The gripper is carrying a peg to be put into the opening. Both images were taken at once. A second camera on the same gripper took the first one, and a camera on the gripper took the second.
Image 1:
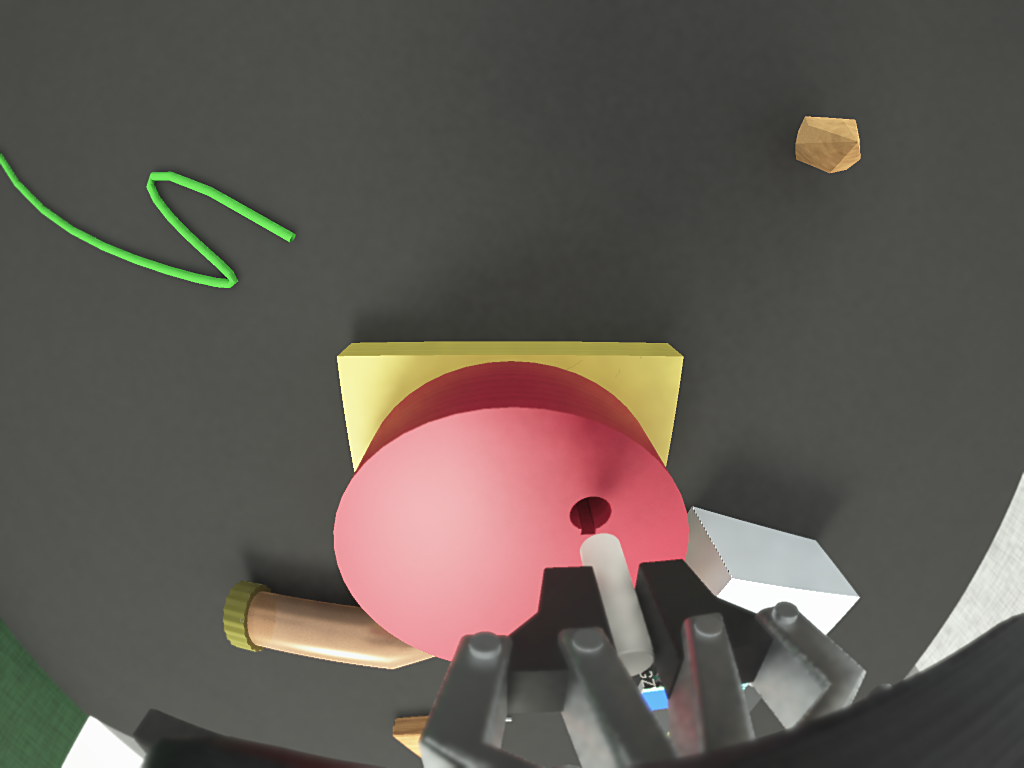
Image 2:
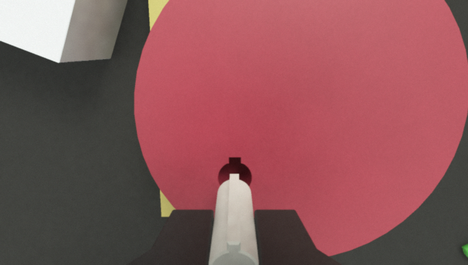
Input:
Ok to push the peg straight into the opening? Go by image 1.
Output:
Yes. It's lined up and straight, so slide it straight in.
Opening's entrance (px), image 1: [590, 513]
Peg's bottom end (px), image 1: [599, 547]
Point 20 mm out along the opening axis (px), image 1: [605, 569]
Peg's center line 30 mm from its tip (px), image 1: [627, 653]
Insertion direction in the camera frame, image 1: [-0.02, -0.36, 0.93]
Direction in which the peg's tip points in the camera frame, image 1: [-0.02, -0.36, 0.93]
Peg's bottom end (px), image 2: [234, 194]
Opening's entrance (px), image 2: [234, 178]
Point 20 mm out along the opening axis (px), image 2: [234, 208]
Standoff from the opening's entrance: 12.5 mm
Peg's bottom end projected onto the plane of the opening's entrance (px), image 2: [234, 177]
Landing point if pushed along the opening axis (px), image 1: [591, 515]
